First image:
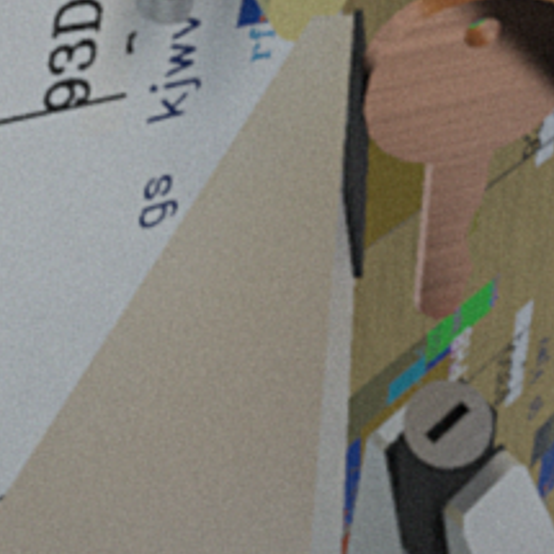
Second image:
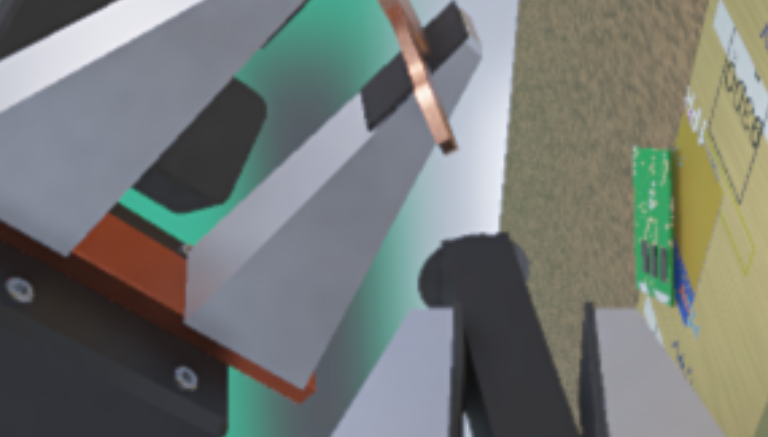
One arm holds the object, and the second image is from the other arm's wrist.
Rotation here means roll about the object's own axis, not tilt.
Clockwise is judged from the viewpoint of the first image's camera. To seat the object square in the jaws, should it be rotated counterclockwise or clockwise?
Clockwise
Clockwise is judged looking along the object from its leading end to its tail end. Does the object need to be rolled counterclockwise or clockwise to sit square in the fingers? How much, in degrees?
Counterclockwise, 18°
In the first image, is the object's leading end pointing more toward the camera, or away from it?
Away
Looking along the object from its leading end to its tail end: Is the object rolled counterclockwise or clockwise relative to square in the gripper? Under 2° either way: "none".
Clockwise
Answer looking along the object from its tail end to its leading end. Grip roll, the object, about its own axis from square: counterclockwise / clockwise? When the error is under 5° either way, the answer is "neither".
Counterclockwise
